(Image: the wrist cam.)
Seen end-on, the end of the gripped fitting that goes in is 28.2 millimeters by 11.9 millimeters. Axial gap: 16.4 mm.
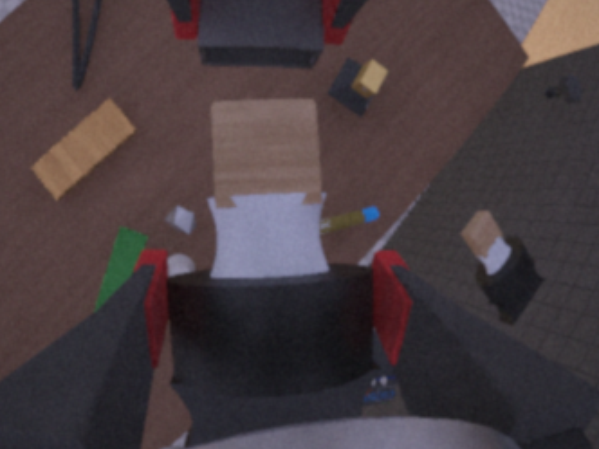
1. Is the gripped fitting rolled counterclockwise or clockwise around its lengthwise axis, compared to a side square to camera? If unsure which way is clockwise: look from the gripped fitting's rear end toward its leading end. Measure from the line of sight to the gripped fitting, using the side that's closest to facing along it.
clockwise

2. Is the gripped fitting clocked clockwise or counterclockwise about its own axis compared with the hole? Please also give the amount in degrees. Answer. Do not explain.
0°

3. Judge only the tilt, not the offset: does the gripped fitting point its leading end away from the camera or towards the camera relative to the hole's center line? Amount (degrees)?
away, 2°

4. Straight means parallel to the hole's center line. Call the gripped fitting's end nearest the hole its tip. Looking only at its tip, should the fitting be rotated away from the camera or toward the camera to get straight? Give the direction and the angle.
Toward the camera, 2°

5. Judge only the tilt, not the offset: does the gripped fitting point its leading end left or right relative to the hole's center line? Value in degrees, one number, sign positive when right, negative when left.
-4

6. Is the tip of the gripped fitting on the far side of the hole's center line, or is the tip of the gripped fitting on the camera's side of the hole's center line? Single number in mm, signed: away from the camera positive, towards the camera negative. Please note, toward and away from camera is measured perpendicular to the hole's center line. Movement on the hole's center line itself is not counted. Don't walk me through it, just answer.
-6

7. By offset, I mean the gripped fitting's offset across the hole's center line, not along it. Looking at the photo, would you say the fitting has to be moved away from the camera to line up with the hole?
Yes

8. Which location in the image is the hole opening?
[259, 57]

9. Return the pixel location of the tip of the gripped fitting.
[262, 105]

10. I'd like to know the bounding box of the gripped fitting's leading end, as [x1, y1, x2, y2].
[213, 98, 312, 112]

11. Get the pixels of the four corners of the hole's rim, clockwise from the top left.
[204, 47], [317, 51], [307, 67], [207, 64]

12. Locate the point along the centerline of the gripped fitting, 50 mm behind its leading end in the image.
[270, 283]

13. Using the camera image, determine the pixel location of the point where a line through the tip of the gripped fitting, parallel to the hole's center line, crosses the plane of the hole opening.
[262, 51]

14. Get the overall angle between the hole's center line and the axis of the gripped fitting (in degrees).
4°
